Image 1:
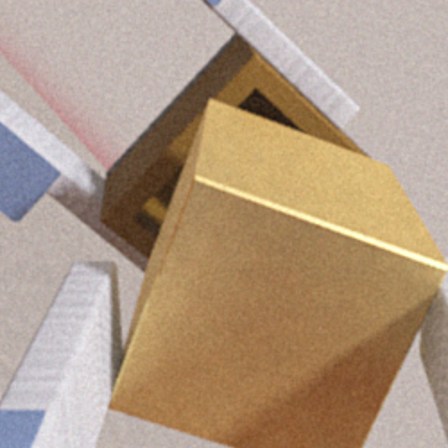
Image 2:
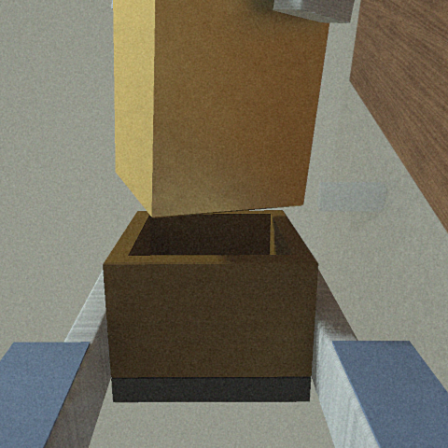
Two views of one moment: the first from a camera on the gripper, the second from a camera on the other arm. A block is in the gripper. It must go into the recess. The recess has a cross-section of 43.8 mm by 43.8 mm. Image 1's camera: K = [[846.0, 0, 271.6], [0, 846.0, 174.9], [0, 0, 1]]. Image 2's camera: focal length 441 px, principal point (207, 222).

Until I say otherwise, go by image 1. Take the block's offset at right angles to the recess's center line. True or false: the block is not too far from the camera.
True

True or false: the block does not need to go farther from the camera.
False

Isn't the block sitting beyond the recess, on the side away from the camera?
No

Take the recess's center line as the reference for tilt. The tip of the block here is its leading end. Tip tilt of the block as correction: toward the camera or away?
As correction, the tip should be tilted 3° toward the camera.

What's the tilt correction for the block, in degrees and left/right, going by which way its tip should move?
6° left

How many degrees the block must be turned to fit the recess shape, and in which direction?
23° clockwise

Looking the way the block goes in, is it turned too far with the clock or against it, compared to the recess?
Against it

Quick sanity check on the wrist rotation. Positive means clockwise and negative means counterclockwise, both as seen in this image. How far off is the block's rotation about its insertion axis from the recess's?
-23°

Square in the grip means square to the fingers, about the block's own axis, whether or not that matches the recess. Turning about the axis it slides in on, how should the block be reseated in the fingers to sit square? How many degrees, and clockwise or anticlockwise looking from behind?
22 degrees anticlockwise

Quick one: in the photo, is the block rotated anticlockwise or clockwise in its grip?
It's rotated clockwise in its grip.
